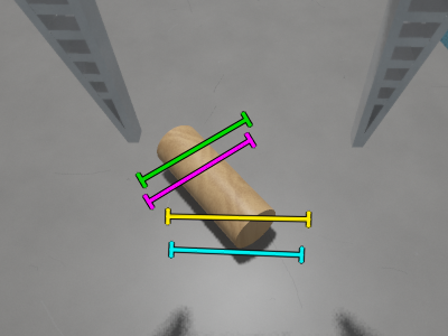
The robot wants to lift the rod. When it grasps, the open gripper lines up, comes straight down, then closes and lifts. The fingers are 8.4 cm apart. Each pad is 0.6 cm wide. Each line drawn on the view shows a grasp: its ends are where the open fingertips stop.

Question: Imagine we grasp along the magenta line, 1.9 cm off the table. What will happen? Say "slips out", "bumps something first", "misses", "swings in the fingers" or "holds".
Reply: holds
